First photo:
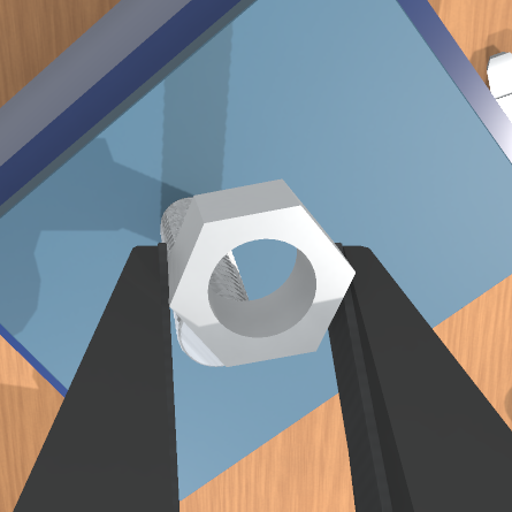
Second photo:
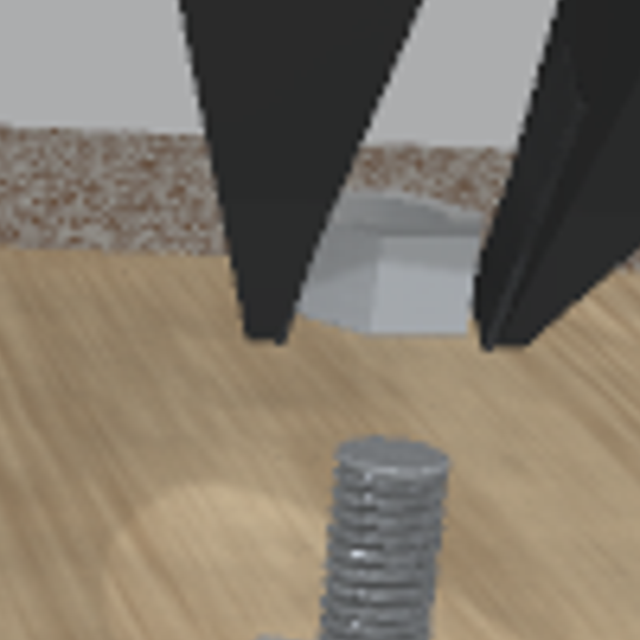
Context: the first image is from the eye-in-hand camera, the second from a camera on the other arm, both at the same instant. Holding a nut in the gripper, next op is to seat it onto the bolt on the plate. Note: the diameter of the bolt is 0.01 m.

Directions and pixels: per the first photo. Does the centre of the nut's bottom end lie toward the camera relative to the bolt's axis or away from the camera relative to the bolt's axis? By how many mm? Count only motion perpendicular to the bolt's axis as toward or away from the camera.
Toward, 12.4 mm
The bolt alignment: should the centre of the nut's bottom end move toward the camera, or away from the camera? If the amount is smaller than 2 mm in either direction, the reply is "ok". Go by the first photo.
Away
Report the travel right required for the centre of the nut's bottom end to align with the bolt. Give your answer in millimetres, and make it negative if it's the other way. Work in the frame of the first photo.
-5.8
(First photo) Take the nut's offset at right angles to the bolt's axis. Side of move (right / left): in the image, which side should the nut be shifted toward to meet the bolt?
Left
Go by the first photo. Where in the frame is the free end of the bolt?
(217, 333)
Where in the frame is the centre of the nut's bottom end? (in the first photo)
(246, 256)
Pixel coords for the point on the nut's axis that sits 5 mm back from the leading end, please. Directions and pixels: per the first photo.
(255, 275)
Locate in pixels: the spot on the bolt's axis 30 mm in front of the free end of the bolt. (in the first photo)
(257, 485)
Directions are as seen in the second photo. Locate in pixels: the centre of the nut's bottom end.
(375, 310)
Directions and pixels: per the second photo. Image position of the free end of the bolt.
(393, 452)
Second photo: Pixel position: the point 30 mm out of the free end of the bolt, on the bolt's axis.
(431, 87)
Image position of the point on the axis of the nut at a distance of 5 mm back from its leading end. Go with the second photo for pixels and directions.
(382, 252)
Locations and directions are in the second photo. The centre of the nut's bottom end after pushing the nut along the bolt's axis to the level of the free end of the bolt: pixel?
(365, 405)
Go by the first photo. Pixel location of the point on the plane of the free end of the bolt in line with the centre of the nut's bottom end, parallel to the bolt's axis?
(236, 229)
